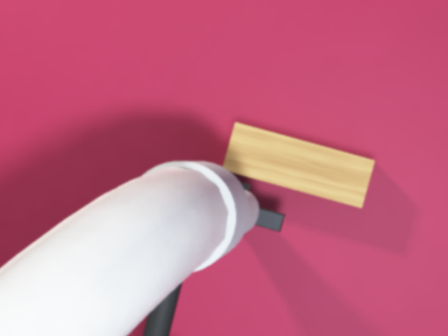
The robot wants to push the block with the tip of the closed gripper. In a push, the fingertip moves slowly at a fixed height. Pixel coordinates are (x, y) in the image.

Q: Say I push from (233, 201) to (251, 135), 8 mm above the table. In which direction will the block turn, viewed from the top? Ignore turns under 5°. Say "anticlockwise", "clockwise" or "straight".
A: clockwise

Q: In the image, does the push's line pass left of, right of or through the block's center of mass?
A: Left of it

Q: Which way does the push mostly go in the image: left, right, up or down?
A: up
